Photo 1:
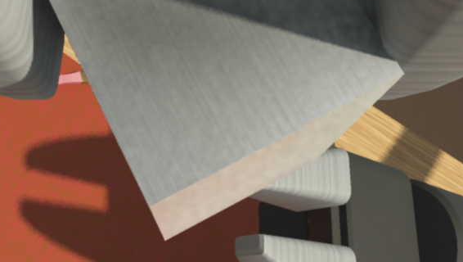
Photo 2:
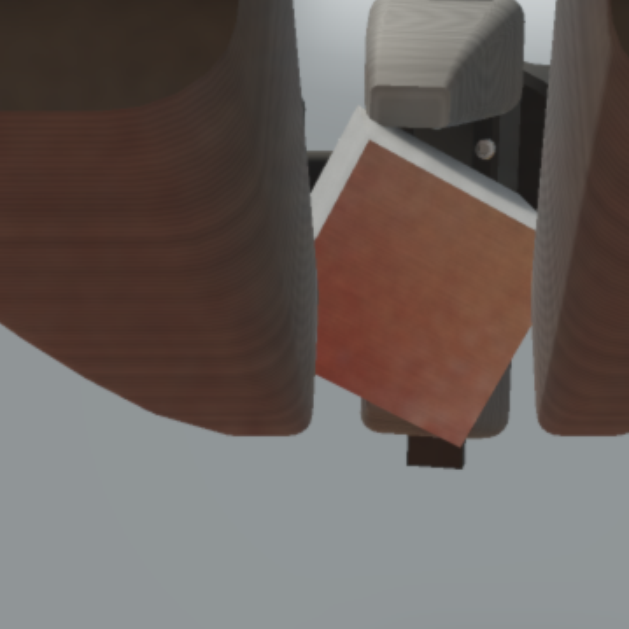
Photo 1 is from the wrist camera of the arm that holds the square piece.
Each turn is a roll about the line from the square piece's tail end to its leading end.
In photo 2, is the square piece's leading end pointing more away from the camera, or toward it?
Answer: toward

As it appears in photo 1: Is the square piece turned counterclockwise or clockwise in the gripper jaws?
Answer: counterclockwise

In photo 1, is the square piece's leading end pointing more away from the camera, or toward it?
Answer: away

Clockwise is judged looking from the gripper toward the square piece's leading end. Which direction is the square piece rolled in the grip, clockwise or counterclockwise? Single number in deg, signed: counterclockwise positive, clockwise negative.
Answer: 27.6
